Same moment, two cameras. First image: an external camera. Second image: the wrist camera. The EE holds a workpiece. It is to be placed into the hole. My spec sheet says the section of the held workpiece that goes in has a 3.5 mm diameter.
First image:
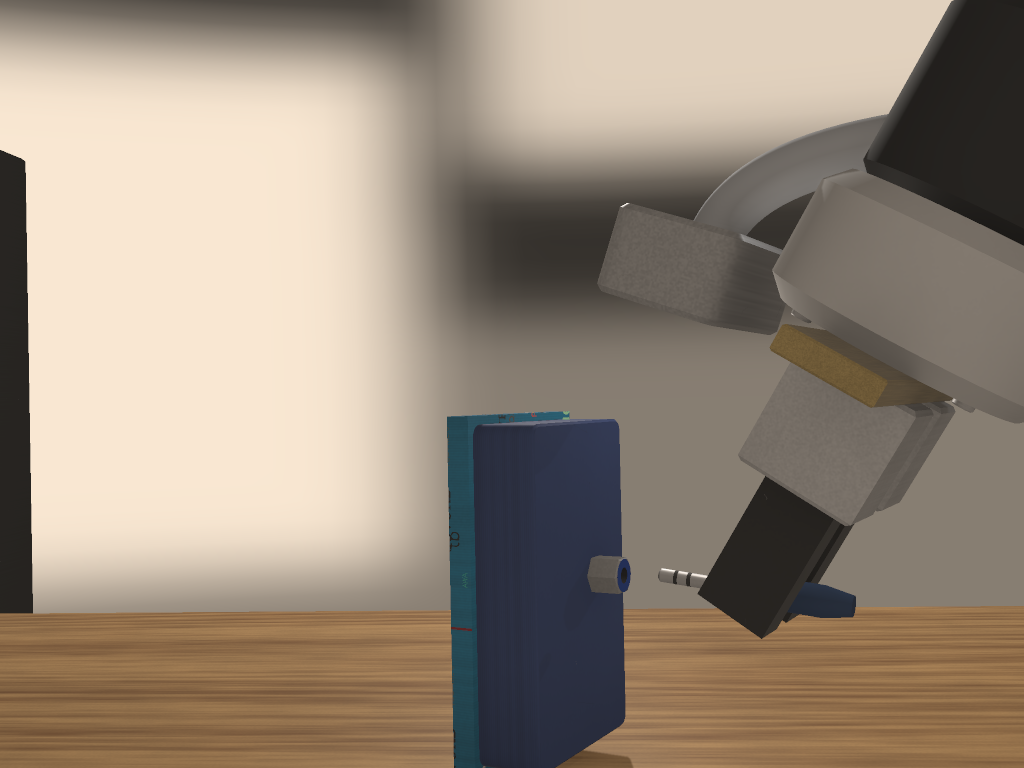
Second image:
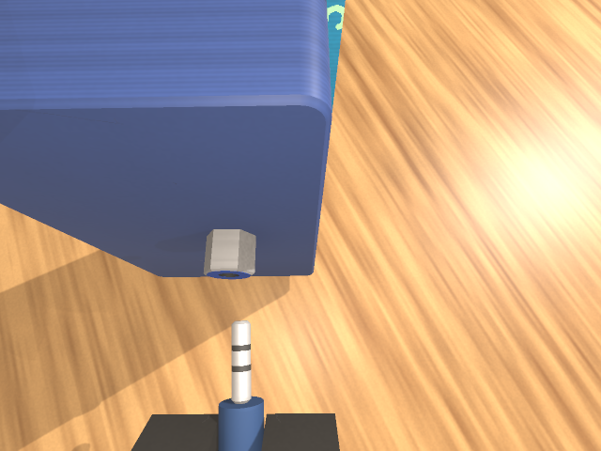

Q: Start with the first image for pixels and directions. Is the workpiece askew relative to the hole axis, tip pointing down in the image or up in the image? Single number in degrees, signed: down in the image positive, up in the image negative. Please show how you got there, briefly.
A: Tip at (659, 574)
30 mm back along its center line: (774, 593)
If it were straight, that would be at (773, 581)
The difference has a component of 11.7 px down in the image
At about 4.12 px/mm, that's 11.7 / 4.12 = 2.8 mm
Its back end leans asin(2.8 / 30) = 5° that way, so its tip points up in the image
Answer: -5
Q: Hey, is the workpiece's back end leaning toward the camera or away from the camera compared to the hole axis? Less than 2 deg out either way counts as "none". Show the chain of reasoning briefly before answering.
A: If it were straight, the workpiece would be seen about 68° from end-on
It's seen about 71° from end-on
Its back end leans 71 - 68 = 3° away from the camera, so its tip points toward the camera
Answer: Away
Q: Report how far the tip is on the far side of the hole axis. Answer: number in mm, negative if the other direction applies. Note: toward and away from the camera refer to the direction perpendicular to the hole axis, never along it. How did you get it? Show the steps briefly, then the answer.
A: The first image: tip at (659, 574), hole at (623, 575)
The second image: tip at (241, 320), hole at (228, 275)
Let g be the gap along the axis, d the offset away from the first image's camera, and s the offset downward in the first image
s ≈ -0.8 mm
In the first image it looks 9.2 mm out along the axis: 0.92 g + 0.4 d = 9.2
In the second image it looks 2.8 mm across the axis (right is positive): 1.0 d + 0.06 s = 2.8
Solving: g = 8.8 mm, d = 2.8 mm
Answer: 2.8
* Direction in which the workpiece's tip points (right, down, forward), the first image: [-0.89, -0.08, 0.46]
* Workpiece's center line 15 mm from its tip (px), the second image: (241, 408)
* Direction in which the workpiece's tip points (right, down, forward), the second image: [-0.05, -0.97, 0.24]
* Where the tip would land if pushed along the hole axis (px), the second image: (243, 274)
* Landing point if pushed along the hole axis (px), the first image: (628, 572)
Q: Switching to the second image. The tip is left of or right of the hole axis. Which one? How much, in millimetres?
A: 2.8 mm right
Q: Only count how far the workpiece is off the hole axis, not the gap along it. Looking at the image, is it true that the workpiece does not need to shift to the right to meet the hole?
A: Yes
